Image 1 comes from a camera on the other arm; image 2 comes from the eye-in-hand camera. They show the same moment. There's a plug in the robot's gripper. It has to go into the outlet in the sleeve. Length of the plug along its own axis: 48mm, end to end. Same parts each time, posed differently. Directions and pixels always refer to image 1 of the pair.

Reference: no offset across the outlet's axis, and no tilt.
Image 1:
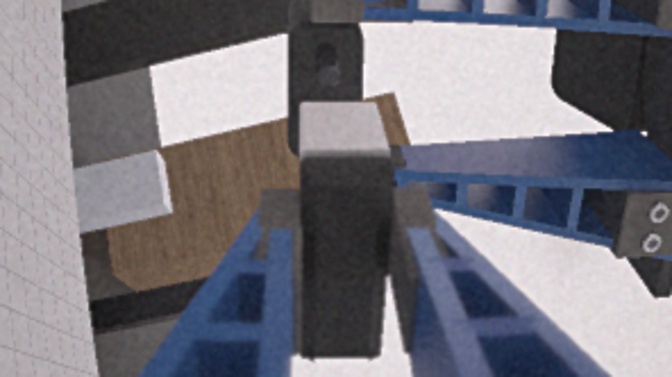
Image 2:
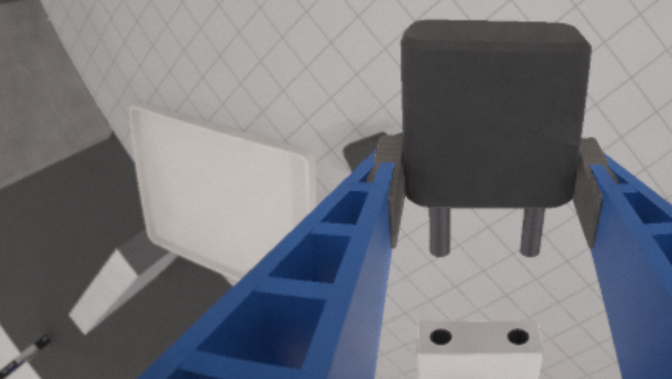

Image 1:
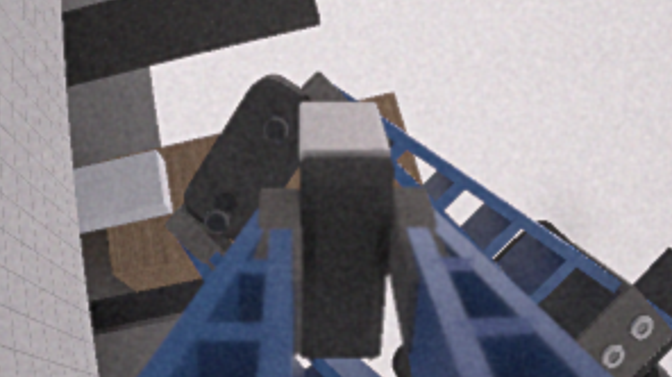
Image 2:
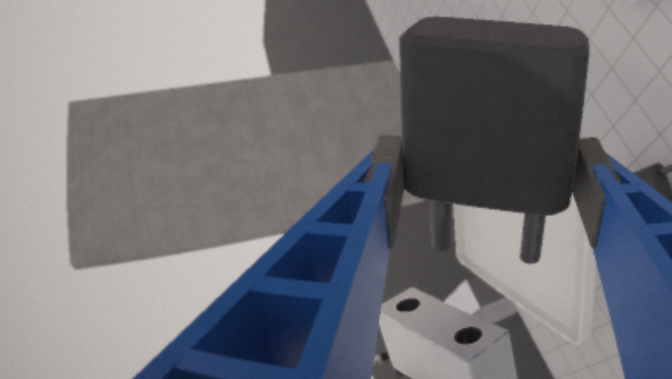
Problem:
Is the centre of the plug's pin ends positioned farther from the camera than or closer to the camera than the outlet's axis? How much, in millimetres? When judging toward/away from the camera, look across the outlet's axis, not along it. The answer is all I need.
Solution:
Farther, 2.3 mm

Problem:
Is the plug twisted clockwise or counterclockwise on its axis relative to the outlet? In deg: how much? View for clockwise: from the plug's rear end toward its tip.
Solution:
Counterclockwise, 33°

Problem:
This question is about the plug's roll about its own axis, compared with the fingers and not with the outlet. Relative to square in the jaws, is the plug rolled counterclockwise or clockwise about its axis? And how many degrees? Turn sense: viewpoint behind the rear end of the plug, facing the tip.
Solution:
Clockwise, 13°

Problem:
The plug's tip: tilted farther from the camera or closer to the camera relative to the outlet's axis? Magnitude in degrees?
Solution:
Closer, 16°

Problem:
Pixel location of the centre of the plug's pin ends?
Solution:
(245, 177)

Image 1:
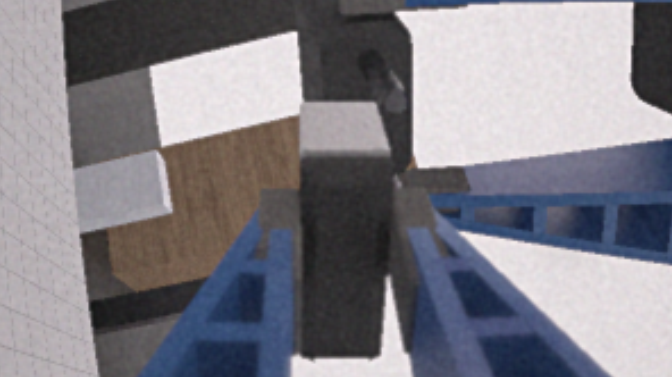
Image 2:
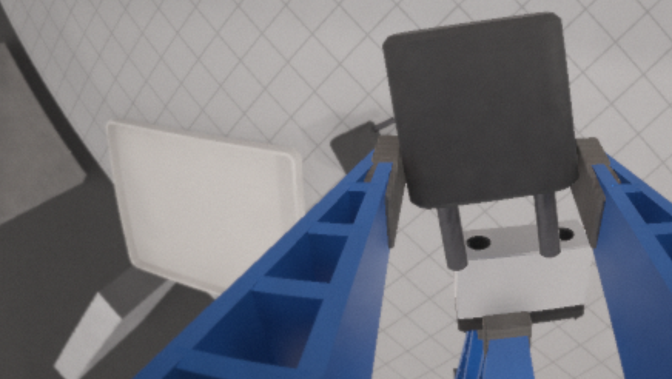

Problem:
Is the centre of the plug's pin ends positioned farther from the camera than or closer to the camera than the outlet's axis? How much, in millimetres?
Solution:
Closer, 3.2 mm

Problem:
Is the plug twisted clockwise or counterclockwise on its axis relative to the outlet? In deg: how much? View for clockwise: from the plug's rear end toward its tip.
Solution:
Clockwise, 5°

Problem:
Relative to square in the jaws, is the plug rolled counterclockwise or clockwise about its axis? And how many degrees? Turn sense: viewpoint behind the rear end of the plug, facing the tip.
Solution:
Clockwise, 1°

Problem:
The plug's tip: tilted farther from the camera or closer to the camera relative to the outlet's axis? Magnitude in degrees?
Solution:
Farther, 8°

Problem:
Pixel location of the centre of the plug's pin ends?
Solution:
(396, 156)

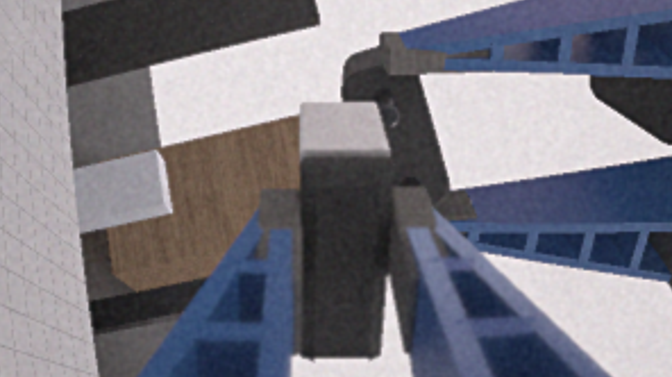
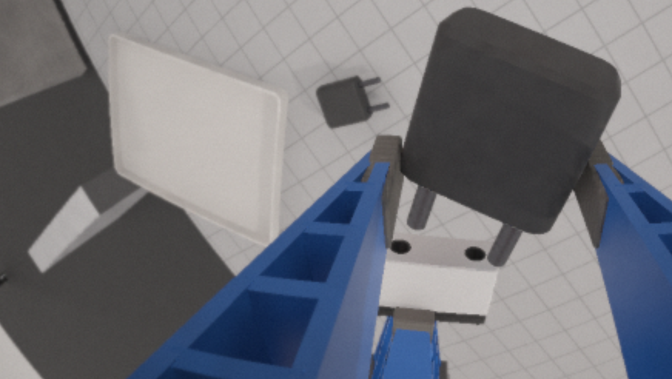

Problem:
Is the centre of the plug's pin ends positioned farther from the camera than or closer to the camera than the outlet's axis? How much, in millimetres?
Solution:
Farther, 5.4 mm

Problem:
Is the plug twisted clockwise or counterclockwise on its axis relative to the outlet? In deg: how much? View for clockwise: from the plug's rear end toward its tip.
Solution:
Clockwise, 18°

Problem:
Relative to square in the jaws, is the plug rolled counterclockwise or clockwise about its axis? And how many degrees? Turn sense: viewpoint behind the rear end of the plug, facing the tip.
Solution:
Clockwise, 18°

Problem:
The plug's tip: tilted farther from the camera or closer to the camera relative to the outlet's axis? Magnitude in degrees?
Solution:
Closer, 10°

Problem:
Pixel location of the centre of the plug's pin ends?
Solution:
(402, 166)

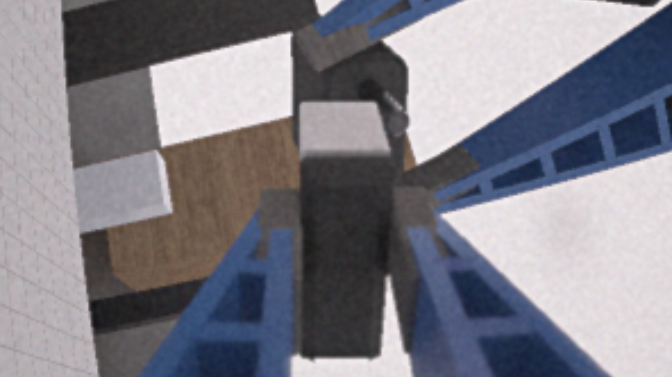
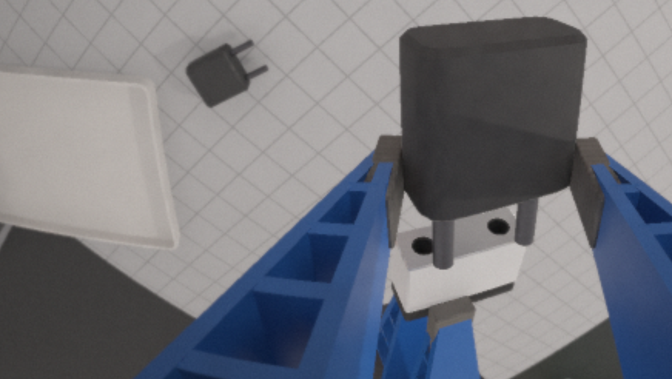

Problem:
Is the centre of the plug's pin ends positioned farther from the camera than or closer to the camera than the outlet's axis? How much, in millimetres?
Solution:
Farther, 2.3 mm

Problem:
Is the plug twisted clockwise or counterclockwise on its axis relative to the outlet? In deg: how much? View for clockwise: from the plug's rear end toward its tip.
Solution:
0°

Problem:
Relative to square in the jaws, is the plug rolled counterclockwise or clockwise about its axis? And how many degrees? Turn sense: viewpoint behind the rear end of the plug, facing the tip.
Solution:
Counterclockwise, 24°

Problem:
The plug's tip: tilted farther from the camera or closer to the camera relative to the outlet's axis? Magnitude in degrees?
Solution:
Farther, 3°

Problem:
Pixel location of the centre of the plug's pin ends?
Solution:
(395, 177)

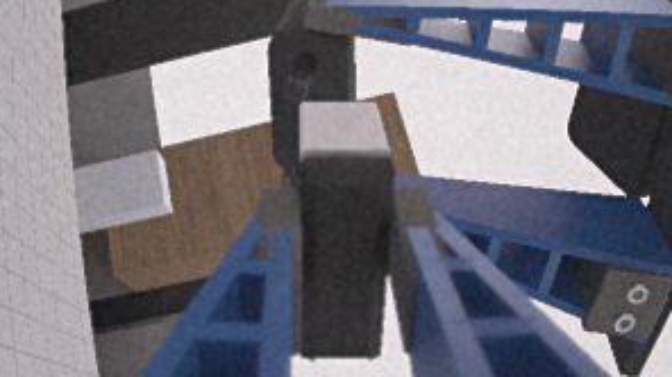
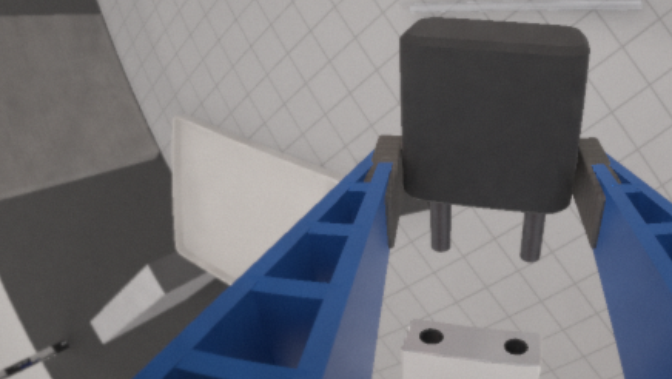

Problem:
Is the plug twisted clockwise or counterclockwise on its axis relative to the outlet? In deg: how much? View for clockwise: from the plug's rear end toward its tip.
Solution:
Clockwise, 2°

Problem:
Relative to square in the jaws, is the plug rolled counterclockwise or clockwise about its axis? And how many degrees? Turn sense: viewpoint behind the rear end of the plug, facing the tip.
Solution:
Clockwise, 10°

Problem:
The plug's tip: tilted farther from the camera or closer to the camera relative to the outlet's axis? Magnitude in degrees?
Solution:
Farther, 1°

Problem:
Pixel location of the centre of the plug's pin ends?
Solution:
(298, 140)
